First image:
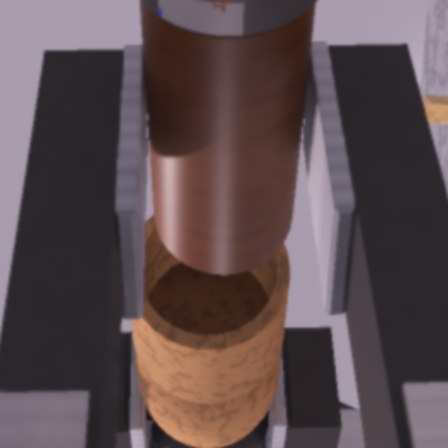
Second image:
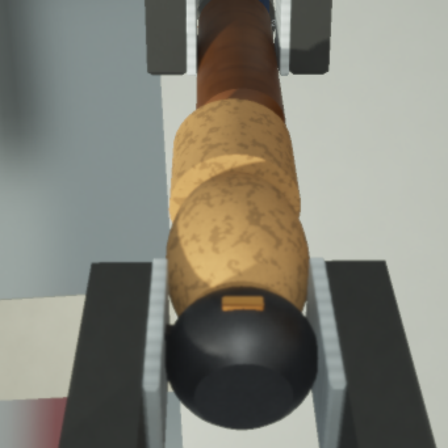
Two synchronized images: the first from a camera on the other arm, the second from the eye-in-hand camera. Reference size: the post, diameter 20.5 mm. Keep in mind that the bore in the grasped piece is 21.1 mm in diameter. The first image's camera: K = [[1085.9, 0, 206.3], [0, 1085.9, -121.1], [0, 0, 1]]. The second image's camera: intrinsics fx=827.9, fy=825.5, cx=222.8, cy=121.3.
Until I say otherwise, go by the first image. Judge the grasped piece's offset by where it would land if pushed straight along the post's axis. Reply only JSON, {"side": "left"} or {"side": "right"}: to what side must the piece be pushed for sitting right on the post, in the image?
{"side": "right"}

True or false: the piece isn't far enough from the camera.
True

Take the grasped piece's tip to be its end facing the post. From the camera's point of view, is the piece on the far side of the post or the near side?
The near side

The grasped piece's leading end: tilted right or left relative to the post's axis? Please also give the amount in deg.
0 degrees

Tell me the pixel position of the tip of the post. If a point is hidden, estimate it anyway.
(223, 214)

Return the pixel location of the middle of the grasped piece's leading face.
(208, 266)

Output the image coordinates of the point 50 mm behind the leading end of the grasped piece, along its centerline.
(208, 394)

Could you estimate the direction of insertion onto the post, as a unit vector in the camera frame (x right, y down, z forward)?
[0.00, -0.72, -0.69]

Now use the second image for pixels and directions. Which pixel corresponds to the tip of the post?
(241, 132)

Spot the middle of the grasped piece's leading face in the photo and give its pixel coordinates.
(232, 149)

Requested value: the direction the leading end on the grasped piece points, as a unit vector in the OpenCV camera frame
[-0.02, -0.53, 0.85]

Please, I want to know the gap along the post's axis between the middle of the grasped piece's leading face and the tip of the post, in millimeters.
11 mm

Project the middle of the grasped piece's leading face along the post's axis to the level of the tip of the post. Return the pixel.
(231, 122)

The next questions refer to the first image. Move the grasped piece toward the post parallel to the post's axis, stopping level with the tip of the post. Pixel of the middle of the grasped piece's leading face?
(208, 232)

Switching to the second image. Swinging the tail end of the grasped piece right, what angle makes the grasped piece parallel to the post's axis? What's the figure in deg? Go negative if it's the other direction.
0
